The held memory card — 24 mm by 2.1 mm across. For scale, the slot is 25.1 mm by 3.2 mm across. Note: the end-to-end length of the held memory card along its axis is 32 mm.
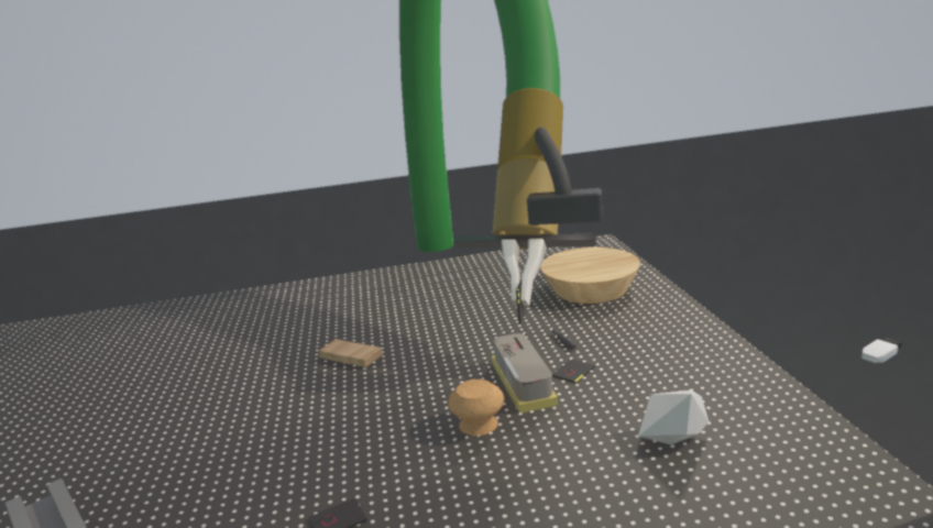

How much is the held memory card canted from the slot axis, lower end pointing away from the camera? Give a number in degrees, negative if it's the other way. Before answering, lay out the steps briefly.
If it were straight, the held memory card would be seen about 65° from end-on
It's seen about 65° from end-on
Its top leans 65 - 65 = 0°
Final answer: 0
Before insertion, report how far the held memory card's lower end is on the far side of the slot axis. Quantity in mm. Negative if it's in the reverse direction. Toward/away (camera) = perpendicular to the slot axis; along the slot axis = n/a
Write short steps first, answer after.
Lower end at (522, 318), slot at (518, 343)
Gap along the axis ≈ 20.0 mm
Pushed straight in, it lands at (523, 339)
Its miss has a component of 3.2 px away from the camera
Scale that way ≈ 0.52 px/mm
Offset = 3.2 / 0.52 = 6.2 mm
Final answer: +6.2
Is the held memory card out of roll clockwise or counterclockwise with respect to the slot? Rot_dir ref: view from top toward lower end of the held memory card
clockwise
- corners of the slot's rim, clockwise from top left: (512, 337), (516, 336), (524, 348), (520, 349)
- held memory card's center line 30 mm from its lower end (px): (519, 286)
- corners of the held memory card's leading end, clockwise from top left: (523, 312), (525, 312), (520, 324), (518, 324)
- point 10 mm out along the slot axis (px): (517, 332)
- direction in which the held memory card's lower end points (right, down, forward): [0.10, 0.93, 0.34]
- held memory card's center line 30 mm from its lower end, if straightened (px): (519, 286)
